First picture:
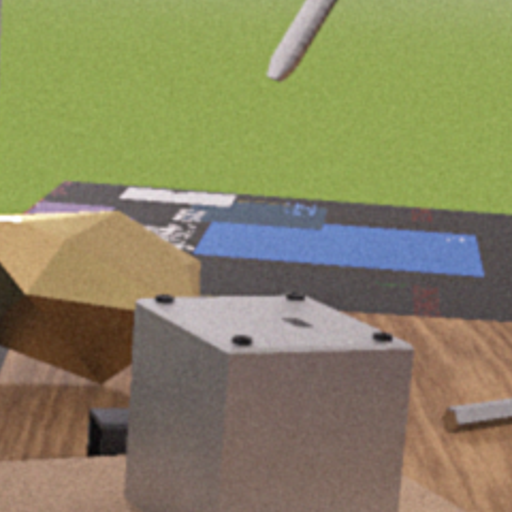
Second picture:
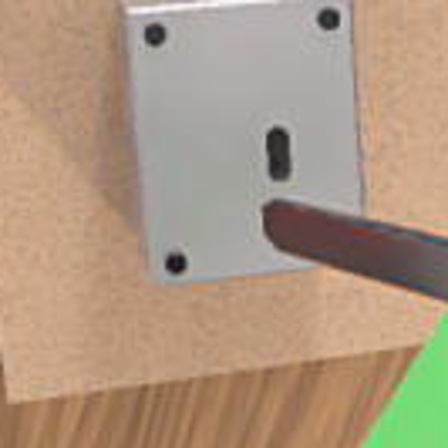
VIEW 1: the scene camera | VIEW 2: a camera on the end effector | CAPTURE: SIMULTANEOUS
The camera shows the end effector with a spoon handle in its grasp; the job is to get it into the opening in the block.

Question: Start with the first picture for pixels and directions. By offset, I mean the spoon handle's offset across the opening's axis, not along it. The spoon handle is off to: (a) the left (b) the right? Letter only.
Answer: a

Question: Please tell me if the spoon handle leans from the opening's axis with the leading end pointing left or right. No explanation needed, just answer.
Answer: left

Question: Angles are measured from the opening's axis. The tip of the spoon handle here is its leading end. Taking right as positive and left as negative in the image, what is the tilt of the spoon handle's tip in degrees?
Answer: -27°

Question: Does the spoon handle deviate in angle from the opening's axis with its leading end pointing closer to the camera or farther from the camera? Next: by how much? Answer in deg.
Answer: 11° closer

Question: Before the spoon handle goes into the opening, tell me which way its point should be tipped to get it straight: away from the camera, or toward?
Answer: Away

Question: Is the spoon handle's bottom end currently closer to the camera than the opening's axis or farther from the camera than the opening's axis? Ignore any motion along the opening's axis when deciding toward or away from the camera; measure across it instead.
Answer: closer

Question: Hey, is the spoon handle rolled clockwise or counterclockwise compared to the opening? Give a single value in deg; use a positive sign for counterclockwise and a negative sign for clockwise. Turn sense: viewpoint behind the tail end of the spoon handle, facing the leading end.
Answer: +1
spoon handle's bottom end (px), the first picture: (274, 79)
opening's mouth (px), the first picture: (297, 322)
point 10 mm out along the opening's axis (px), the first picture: (301, 281)
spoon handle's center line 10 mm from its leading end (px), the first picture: (297, 41)
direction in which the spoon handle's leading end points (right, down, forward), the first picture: [-0.52, 0.85, 0.11]
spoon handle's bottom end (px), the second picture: (267, 220)
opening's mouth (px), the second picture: (278, 154)
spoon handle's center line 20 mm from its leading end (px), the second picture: (345, 242)
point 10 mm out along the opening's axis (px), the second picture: (286, 162)
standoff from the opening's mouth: 57 mm
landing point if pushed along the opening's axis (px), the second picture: (225, 161)
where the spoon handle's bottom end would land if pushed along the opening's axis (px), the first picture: (255, 323)

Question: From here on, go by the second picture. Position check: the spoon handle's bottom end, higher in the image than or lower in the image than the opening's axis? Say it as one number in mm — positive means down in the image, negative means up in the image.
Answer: 0
